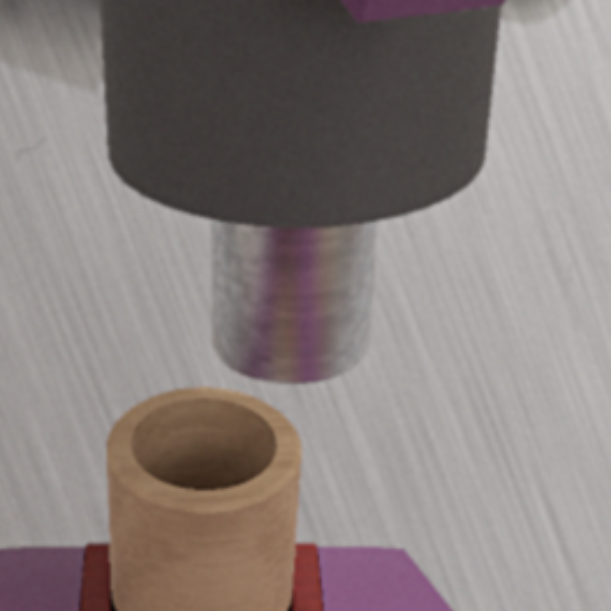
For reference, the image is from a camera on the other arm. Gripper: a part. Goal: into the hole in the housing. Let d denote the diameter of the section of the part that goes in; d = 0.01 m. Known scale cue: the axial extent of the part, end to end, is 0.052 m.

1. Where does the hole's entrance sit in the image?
x=204, y=442

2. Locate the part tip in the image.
x=290, y=345

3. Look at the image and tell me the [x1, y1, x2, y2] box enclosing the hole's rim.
[131, 398, 277, 490]

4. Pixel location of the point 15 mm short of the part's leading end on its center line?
x=296, y=112

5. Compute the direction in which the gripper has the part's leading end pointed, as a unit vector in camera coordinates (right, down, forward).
[0.01, 0.78, 0.63]

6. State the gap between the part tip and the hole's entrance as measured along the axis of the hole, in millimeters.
11.1 mm

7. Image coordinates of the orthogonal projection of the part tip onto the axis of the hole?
x=206, y=309

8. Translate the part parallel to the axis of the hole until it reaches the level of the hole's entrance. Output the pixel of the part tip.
x=282, y=479

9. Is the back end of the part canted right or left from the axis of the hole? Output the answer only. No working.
left

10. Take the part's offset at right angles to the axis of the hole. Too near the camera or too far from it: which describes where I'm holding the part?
Too near the camera.

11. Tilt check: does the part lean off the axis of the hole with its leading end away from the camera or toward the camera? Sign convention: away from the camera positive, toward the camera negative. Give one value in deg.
-6

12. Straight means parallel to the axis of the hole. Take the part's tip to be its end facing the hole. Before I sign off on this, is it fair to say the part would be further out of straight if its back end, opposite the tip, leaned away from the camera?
Yes

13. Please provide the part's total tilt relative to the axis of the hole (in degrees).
6°
